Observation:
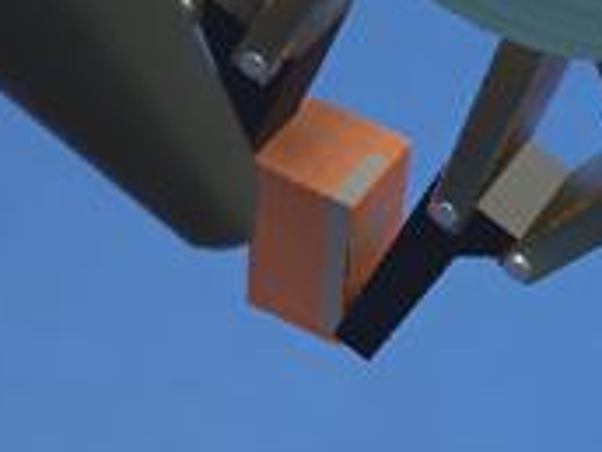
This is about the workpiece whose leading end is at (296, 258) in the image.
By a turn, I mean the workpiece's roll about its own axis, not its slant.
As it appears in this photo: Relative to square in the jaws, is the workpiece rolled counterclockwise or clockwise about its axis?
Counterclockwise
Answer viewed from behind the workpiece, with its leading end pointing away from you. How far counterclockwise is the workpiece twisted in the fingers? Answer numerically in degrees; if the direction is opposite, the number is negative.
-19
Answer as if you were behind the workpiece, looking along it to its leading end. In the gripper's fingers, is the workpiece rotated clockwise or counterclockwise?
Clockwise
